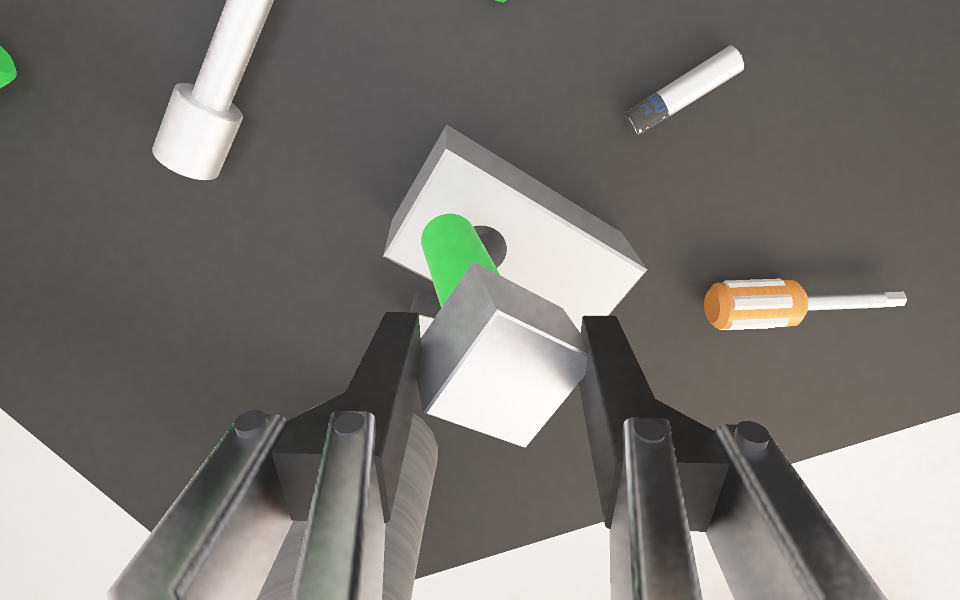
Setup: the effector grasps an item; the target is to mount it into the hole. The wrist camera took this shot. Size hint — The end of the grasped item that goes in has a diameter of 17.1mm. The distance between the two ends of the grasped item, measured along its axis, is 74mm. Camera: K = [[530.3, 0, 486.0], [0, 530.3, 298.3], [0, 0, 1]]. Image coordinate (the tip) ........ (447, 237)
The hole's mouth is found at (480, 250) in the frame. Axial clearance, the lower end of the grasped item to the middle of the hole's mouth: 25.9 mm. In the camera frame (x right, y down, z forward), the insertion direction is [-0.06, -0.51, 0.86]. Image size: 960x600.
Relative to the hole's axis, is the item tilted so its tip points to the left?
yes
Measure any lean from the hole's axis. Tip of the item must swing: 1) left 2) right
2
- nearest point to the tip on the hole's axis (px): (484, 283)
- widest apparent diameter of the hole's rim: 53 px
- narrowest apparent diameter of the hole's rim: 48 px
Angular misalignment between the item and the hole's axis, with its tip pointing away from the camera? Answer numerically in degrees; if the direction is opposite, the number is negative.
0
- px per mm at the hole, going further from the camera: 2.4
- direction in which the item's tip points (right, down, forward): [-0.23, -0.49, 0.84]
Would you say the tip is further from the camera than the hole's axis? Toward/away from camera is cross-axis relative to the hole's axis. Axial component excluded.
no
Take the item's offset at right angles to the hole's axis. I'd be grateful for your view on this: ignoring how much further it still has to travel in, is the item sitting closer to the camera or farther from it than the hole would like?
closer
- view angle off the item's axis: 25 deg
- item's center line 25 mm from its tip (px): (463, 273)
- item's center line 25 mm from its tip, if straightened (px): (447, 274)
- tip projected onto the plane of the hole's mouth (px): (447, 207)
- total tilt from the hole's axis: 10 deg
